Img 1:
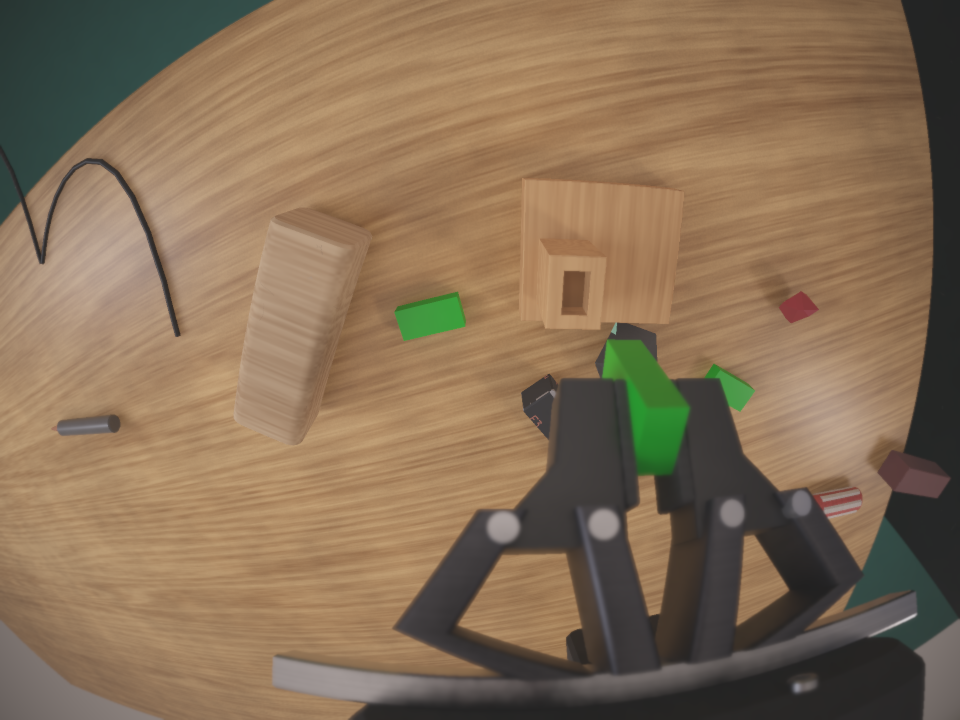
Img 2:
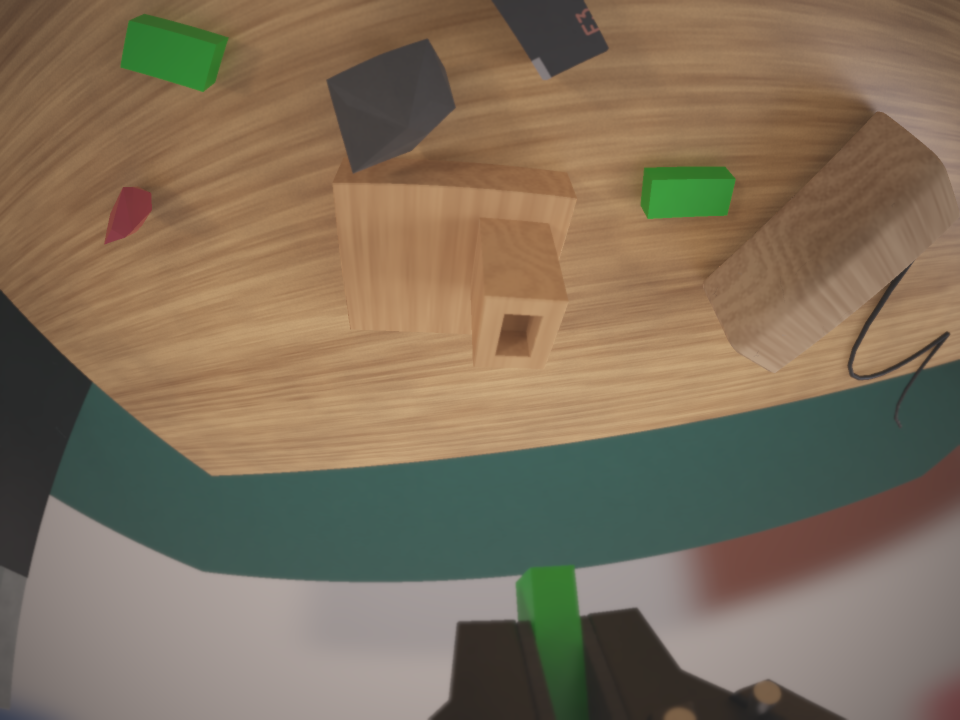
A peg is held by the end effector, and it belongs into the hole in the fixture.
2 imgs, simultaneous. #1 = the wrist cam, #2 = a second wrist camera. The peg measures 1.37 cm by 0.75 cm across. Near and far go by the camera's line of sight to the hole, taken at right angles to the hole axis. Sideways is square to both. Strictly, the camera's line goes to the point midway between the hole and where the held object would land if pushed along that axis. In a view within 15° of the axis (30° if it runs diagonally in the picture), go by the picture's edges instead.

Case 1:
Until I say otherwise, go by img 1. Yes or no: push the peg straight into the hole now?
Yes. It's lined up and straight, so push it straight in.
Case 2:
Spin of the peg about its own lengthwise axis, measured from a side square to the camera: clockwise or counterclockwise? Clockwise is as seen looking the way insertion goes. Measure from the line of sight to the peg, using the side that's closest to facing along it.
clockwise
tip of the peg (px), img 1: [620, 369]
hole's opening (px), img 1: [576, 293]
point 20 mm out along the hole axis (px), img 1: [588, 314]
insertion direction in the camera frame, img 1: [0.02, -0.43, 0.90]
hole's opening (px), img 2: [517, 337]
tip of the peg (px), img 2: [542, 574]
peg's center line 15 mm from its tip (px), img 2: [549, 655]
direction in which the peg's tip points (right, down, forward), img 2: [-0.04, -0.79, 0.62]
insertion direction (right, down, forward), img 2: [-0.04, -0.79, 0.62]
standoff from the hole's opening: 55.2 mm
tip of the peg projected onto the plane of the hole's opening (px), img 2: [518, 337]
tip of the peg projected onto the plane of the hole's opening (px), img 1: [575, 293]
